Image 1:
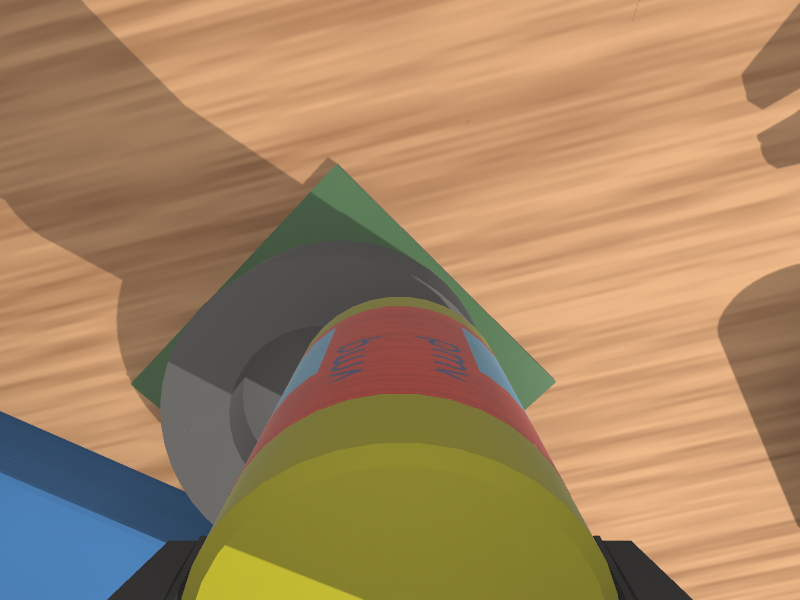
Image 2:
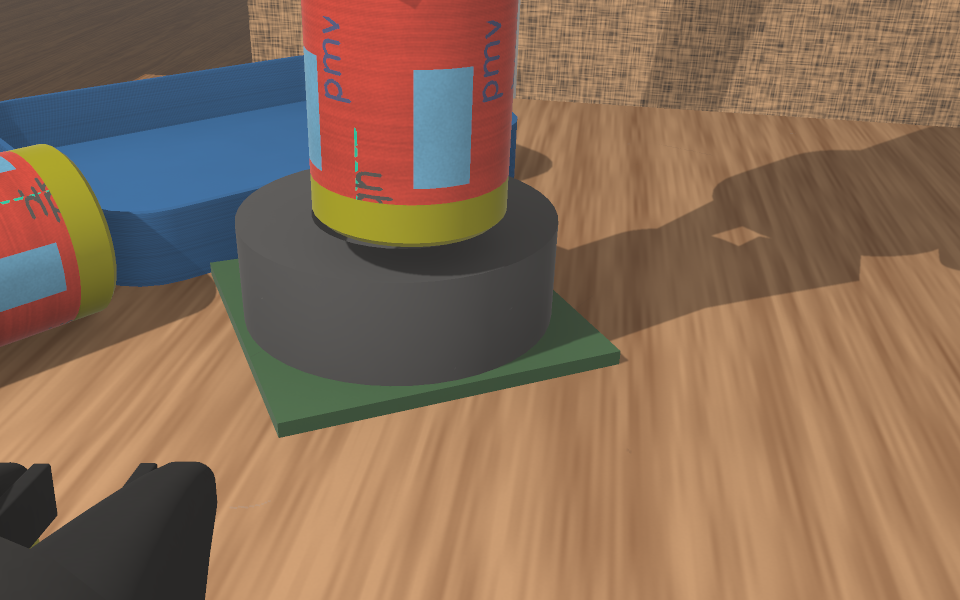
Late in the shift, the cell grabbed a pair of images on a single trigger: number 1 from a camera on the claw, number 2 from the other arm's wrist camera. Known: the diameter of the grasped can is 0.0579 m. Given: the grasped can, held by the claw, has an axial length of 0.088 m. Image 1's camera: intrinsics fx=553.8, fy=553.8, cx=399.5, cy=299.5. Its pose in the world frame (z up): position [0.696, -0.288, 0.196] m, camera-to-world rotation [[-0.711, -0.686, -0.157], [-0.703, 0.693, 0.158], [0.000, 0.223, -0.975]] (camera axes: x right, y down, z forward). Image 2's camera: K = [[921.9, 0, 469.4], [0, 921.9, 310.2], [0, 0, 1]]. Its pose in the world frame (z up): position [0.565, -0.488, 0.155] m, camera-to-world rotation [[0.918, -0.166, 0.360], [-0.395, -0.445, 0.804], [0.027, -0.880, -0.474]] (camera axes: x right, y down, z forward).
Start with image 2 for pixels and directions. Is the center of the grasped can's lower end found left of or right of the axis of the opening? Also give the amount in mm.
2 mm right
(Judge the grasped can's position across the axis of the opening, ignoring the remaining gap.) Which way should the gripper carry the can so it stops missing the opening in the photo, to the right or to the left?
It should carry it to the left.
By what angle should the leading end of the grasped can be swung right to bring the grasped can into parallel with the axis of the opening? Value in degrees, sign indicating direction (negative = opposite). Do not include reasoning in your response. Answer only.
0
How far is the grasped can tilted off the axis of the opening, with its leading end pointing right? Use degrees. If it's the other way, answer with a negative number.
0
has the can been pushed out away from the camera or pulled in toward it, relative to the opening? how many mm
pulled in toward the camera, 25 mm
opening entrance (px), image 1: (327, 420)
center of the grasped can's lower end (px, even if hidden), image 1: (399, 395)
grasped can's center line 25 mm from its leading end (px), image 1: (399, 435)
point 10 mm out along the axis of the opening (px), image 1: (323, 435)
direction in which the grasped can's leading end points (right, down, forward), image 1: [0.00, -0.22, 0.98]
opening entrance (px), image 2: (403, 210)
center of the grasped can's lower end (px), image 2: (410, 209)
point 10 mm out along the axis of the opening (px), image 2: (403, 182)
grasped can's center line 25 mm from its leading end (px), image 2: (410, 128)
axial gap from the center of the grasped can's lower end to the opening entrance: 11 mm
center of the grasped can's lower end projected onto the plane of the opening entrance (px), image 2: (410, 242)
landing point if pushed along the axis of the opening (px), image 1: (399, 381)
